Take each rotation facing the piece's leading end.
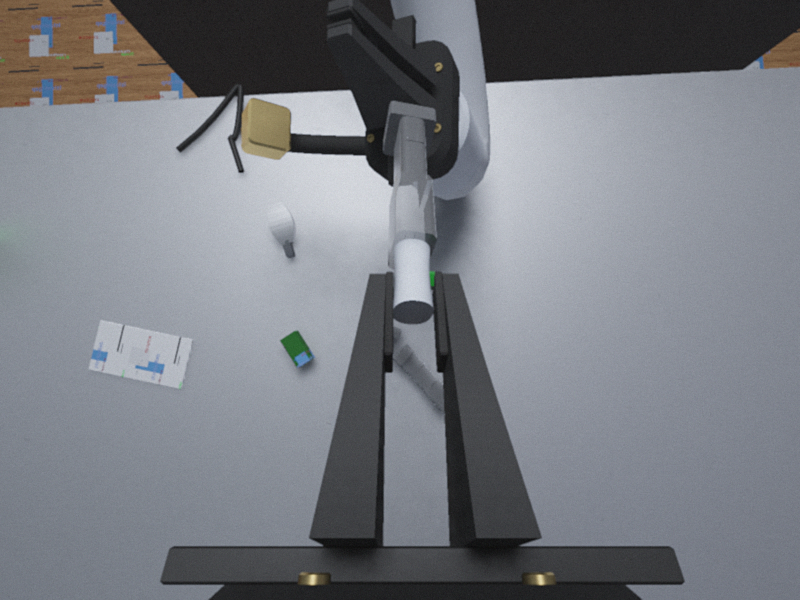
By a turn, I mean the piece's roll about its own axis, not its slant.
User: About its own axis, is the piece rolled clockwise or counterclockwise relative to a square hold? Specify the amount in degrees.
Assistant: counterclockwise, 11°
